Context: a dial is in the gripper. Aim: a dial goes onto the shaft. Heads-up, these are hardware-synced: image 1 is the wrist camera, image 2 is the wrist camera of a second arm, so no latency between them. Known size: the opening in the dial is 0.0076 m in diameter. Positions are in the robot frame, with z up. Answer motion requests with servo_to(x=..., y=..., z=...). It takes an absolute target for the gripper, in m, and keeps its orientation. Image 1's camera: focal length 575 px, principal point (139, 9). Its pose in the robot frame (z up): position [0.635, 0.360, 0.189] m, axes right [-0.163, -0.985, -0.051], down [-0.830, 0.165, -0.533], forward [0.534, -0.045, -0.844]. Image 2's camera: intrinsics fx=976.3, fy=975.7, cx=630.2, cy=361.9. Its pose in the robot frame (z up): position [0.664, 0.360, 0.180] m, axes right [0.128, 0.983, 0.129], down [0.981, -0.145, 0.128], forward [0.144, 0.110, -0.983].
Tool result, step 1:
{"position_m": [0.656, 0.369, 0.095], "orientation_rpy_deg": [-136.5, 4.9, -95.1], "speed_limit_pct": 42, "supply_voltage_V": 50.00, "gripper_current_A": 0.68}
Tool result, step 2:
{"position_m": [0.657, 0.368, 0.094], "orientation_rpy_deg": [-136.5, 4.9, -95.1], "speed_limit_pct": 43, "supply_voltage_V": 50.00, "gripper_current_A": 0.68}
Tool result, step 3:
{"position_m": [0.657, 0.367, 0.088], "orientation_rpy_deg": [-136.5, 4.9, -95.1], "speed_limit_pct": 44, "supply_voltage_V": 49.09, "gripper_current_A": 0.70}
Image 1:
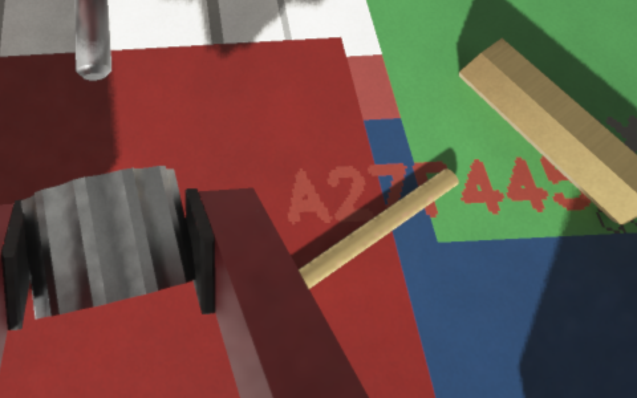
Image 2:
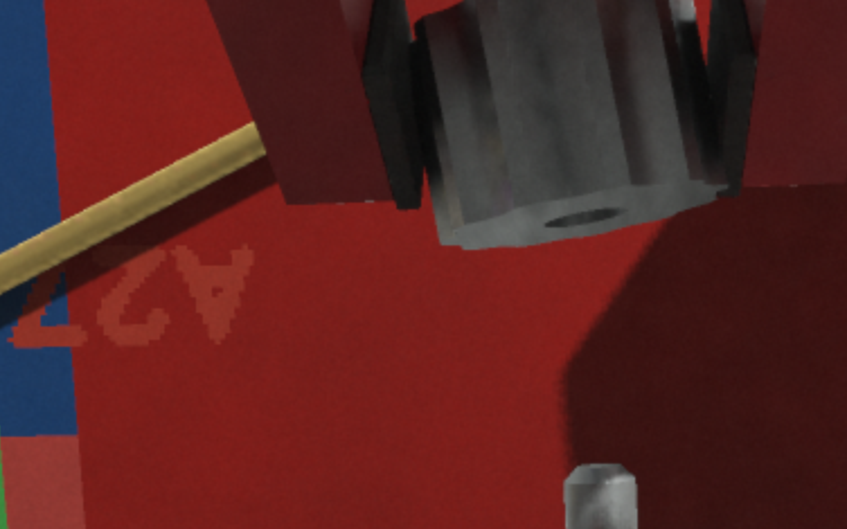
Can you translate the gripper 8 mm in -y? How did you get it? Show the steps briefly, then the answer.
Now at [0.657, 0.367, 0.088]
Move by [0.000, -0.008, 0.000]
x: 0.657 + 0.000 = 0.657
y: 0.367 - 0.008 = 0.359
z: 0.088 + 0.000 = 0.088
Final answer: servo_to(x=0.657, y=0.359, z=0.088)
